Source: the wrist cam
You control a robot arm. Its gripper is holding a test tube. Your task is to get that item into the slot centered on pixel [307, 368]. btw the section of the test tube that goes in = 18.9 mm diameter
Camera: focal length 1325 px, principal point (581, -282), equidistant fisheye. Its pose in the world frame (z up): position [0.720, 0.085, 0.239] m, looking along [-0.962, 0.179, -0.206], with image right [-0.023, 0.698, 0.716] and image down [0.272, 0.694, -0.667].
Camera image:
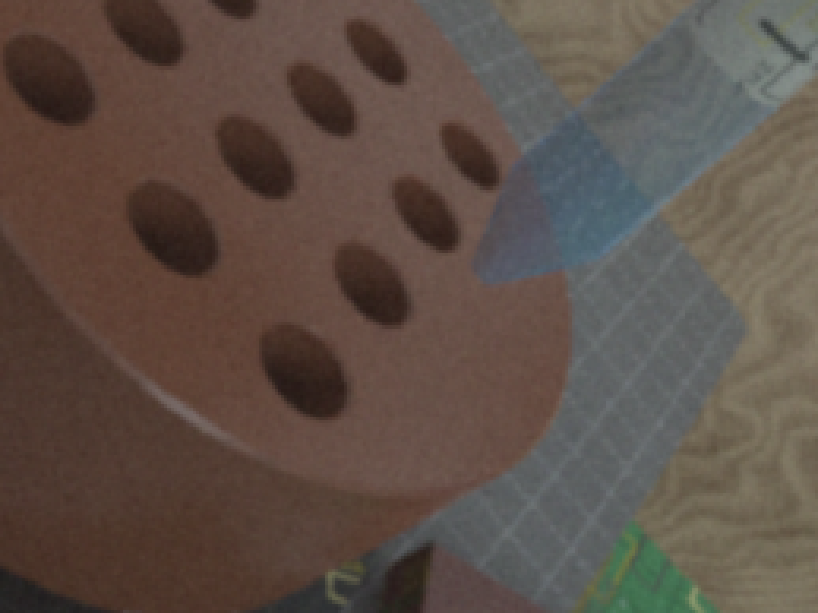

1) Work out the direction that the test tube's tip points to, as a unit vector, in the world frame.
[0.00, 0.06, -1.00]
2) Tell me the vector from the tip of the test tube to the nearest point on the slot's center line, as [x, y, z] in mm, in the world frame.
[-17.2, 4.2, 0.0]
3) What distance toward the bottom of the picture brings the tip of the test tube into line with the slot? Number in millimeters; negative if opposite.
-3.9
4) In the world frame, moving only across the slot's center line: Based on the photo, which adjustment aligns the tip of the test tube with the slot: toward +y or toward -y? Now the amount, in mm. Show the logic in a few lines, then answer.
Move toward the bottom of the picture ≈ -3.9 mm, along [0.45, 0.89, 0.00]
Move further from the camera ≈ 17.2 mm, along [-0.89, 0.45, 0.00]
y: -3.9 × 0.89 + 17.2 × 0.45 = 4.3 mm
So: +y, 4.3 mm
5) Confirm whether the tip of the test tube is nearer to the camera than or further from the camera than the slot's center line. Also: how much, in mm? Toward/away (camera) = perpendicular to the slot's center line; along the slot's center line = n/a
Nearer, 17.2 mm
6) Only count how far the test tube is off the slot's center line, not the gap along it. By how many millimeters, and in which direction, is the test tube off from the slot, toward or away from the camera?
17.2 mm toward the camera
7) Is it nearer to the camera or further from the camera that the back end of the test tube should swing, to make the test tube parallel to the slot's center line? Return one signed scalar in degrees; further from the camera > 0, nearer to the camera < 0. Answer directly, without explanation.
1
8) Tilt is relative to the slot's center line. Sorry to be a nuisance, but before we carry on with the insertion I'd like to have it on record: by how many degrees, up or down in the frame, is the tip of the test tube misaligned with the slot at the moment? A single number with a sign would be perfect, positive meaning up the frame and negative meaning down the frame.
-3°
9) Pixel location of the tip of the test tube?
(483, 272)
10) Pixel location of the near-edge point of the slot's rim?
(277, 388)
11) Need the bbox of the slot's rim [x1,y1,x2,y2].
[263, 320, 350, 417]
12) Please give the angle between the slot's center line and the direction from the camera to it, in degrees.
51°
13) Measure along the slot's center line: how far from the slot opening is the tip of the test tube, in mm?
53.6 mm
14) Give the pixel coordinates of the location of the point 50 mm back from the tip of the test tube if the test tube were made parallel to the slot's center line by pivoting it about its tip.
(729, 85)
